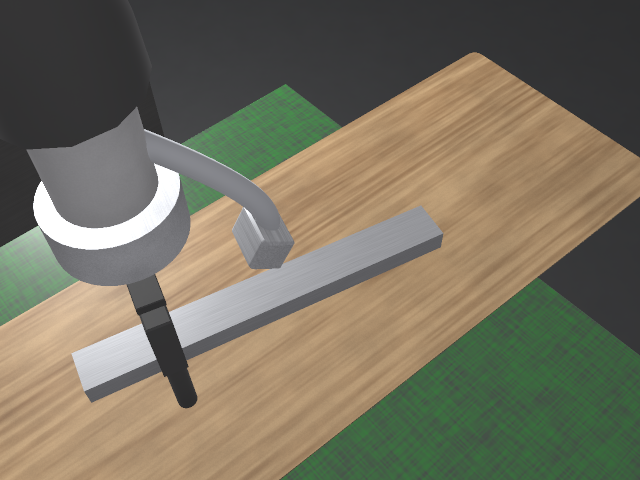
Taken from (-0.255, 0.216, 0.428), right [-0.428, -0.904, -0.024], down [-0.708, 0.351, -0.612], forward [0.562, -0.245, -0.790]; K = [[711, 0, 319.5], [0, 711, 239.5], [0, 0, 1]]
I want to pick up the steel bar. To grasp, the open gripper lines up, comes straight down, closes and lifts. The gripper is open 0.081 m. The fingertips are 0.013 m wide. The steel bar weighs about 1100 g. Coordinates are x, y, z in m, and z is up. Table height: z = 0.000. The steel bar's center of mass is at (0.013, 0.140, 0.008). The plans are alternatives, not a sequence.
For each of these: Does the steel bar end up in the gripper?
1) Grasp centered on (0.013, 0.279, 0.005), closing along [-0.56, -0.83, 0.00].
No.
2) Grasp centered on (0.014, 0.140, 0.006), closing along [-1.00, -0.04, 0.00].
Yes.
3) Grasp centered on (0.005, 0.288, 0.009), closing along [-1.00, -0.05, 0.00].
No.
